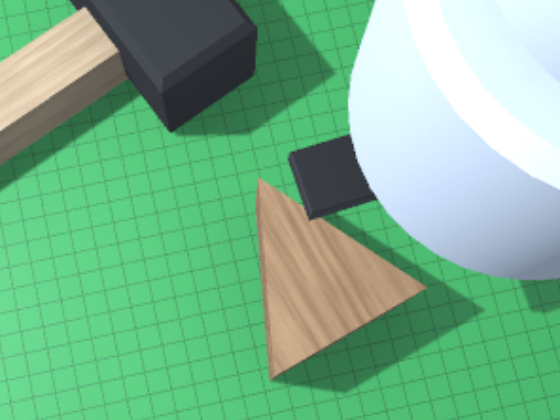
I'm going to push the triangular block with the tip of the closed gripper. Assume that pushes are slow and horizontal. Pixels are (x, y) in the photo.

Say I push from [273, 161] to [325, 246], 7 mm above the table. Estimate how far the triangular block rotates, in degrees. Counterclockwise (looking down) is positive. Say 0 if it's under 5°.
0
